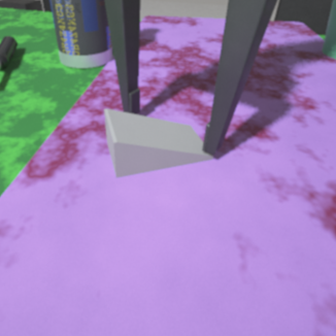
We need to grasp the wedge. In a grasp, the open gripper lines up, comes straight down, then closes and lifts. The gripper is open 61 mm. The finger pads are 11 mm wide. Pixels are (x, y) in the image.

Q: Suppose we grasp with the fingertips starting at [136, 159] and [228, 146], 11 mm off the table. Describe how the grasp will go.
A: A finger hits the wedge on the way in.
